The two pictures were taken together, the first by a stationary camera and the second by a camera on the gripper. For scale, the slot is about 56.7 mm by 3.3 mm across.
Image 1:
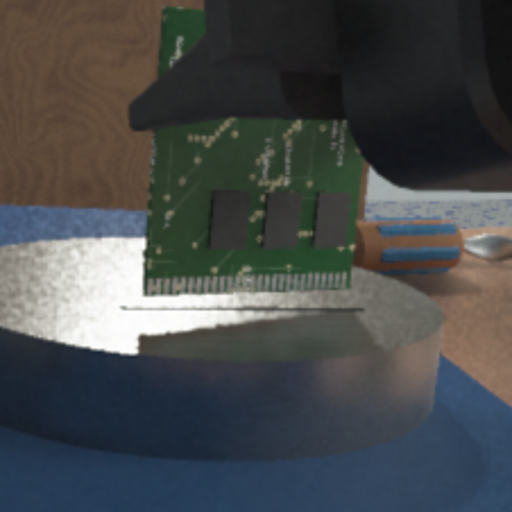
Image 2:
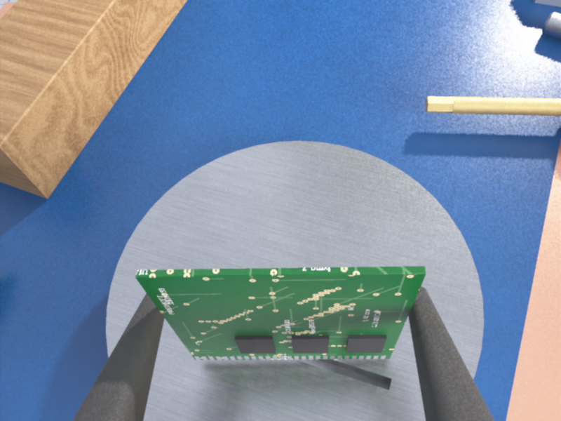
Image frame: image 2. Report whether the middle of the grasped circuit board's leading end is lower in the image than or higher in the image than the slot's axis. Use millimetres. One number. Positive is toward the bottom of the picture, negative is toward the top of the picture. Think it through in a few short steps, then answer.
Bottom at [291, 357], slot at [294, 353]
Gap along the axis ≈ 4.3 mm
Pushed straight in, it lands at [292, 360]
Its miss has a component of 7.2 px toward the bottom of the picture
Scale that way ≈ 3.46 px/mm
Offset = 7.2 / 3.46 = 2.1 mm
=> +2.1
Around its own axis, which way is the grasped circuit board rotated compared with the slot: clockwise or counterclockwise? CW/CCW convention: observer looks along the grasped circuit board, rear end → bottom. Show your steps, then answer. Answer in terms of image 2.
Across its bottom, its midline runs from [198, 357] to [386, 356]
Matched to the slot, that would run from [205, 328] to [384, 387]
So it's rolled about 19° counterclockwise
=> counterclockwise
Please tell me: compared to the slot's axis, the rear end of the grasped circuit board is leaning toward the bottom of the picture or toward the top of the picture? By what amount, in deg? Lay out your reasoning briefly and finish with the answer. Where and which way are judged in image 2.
Bottom at [291, 357]
50 mm back along its center line: [281, 289]
If it were straight, that would be at [273, 295]
The difference has a component of 6.5 px toward the top of the picture
At about 4.68 px/mm, that's 6.5 / 4.68 = 1.4 mm
Its rear end leans asin(1.4 / 50) = 2° that way, so its bottom points toward the bottom of the picture
=> 2° up
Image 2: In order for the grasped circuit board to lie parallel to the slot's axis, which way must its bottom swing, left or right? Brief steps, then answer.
Bottom at [291, 357]
50 mm back along its center line: [281, 289]
If it were straight, that would be at [273, 295]
The difference has a component of 8.0 px right
At about 4.91 px/mm, that's 8.0 / 4.91 = 1.6 mm
Its rear end leans asin(1.6 / 50) = 2° that way, so its bottom points left
=> right
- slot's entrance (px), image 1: [246, 309]
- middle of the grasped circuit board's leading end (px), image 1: [250, 292]
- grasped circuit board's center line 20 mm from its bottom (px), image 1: [259, 201]
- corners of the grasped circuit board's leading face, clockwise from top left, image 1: [144, 296], [342, 287], [346, 289], [148, 297]
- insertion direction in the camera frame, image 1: [-0.09, 0.96, 0.27]
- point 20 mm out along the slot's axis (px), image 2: [289, 333]
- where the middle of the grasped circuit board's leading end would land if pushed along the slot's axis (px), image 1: [249, 311]
